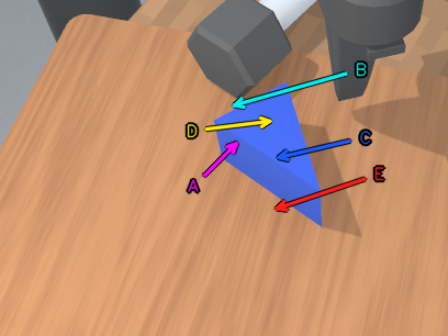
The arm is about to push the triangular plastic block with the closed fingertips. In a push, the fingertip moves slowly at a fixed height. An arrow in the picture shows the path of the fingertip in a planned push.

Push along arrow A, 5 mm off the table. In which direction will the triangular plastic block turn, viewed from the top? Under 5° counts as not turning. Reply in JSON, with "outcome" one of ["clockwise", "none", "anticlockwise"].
{"outcome": "clockwise"}
